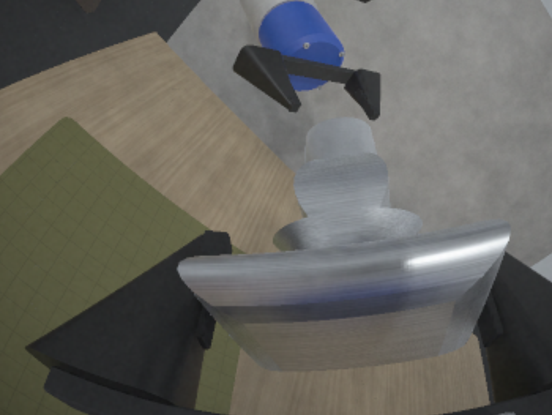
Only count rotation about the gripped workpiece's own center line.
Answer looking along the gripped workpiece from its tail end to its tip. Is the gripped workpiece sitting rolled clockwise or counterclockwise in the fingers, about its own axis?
Counterclockwise

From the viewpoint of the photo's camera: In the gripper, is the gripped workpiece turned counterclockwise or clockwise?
Counterclockwise

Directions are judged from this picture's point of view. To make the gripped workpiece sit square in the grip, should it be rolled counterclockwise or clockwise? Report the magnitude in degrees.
Clockwise, 13°
